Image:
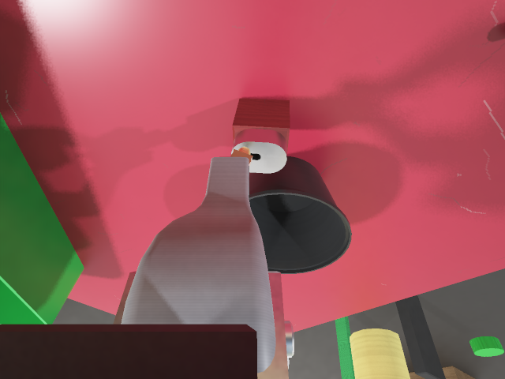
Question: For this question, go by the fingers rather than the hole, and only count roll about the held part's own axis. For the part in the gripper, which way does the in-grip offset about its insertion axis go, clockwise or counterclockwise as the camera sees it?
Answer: clockwise

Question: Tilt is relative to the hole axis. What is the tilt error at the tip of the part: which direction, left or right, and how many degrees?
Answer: Right, 9.1°

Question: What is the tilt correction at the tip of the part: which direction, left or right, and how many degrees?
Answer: Left, 9.1°

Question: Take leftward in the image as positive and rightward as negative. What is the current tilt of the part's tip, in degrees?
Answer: -9.1°

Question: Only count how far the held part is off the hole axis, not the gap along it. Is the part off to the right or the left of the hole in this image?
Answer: The left

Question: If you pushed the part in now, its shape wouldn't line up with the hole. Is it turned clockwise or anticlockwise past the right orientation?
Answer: It's turned clockwise past it.

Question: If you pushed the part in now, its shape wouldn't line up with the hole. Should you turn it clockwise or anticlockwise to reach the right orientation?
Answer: Turn it anticlockwise.

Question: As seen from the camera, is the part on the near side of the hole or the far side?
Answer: near

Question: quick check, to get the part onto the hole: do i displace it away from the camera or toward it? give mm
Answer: away from the camera, 4.5 mm
